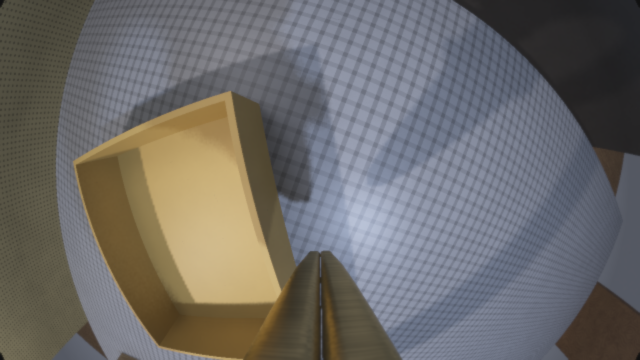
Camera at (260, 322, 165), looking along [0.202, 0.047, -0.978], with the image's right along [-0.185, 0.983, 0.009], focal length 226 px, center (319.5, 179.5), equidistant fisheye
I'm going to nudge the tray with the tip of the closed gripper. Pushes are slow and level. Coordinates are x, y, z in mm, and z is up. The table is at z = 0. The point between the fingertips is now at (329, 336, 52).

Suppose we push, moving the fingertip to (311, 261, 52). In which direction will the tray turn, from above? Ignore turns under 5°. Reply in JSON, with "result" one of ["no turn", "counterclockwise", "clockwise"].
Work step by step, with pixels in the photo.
The push goes from (320, 258) to (198, 204).
In the photo, it goes mostly left.
The center of mass is at (191, 249). Projected to the push's height, it's at (171, 270).
The push's line passes above the center of mass.
Pushing left, above the center of mass, turns it counterclockwise.
Answer: {"result": "counterclockwise"}
